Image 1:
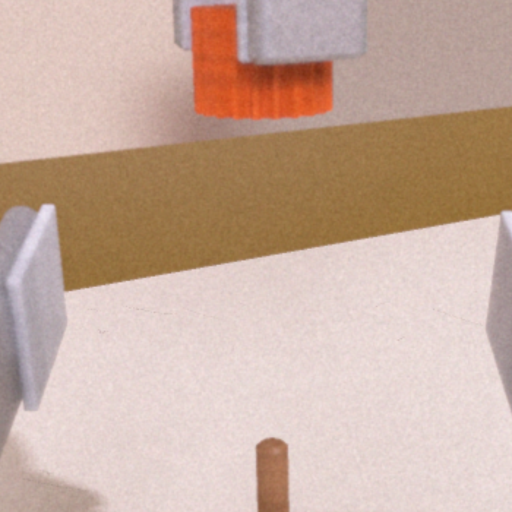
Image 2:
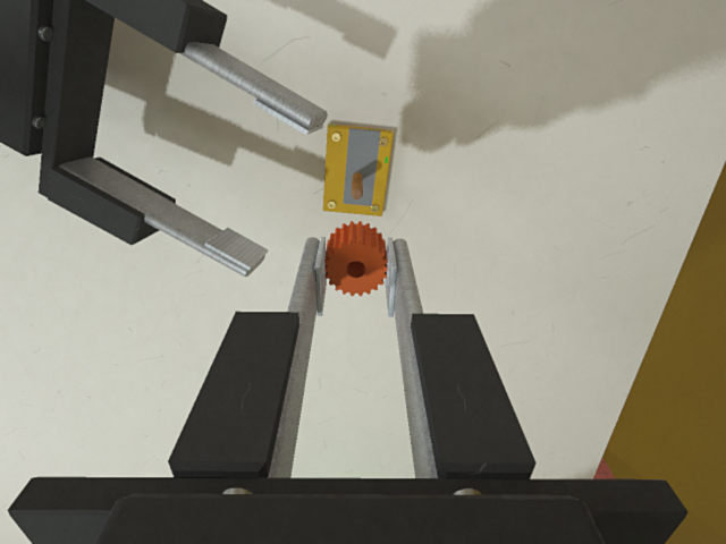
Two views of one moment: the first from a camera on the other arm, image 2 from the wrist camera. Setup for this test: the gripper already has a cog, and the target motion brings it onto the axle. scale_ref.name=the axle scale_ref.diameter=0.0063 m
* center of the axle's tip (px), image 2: (357, 194)
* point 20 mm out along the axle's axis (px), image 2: (356, 208)
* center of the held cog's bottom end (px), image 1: (263, 109)
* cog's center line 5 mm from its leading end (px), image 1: (263, 79)
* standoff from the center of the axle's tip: 63.5 mm
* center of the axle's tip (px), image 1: (271, 443)
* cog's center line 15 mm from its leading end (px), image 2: (356, 266)
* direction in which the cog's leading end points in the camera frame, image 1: [0.01, 0.95, 0.32]
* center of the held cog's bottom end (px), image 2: (356, 248)
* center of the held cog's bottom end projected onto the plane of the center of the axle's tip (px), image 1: (271, 443)
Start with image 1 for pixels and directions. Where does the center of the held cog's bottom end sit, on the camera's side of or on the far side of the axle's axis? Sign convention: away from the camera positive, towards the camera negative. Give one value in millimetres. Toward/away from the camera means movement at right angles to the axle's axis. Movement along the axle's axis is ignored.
0.0
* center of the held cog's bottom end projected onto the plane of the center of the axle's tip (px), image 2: (357, 194)
